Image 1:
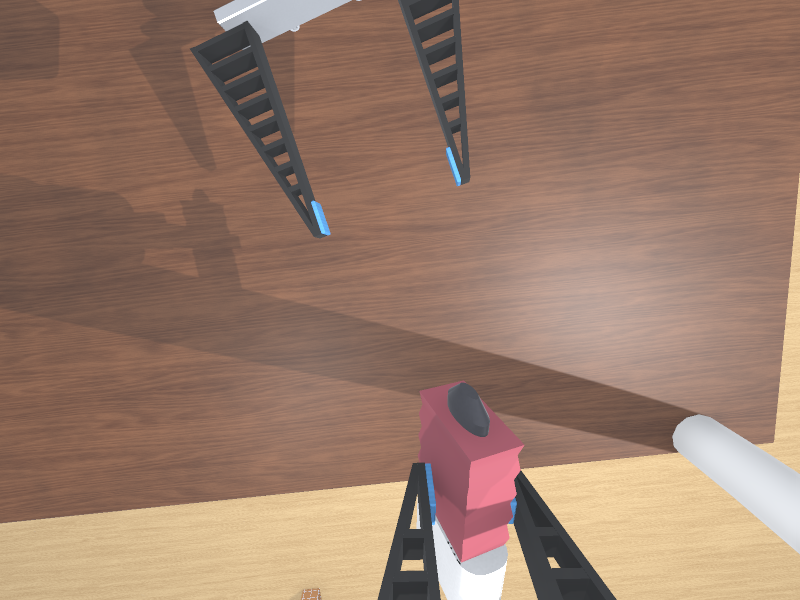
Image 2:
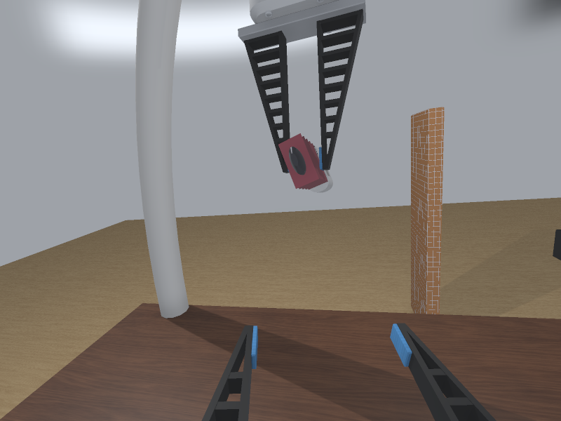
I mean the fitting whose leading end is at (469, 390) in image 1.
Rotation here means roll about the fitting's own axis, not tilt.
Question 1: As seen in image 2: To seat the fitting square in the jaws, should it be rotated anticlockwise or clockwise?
Clockwise
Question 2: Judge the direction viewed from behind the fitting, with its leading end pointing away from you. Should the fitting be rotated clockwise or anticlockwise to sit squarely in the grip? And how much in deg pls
20° anticlockwise
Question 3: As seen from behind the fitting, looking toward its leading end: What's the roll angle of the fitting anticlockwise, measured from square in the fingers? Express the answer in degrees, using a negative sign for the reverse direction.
-20
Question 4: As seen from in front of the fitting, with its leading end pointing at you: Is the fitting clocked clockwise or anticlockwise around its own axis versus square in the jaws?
Anticlockwise
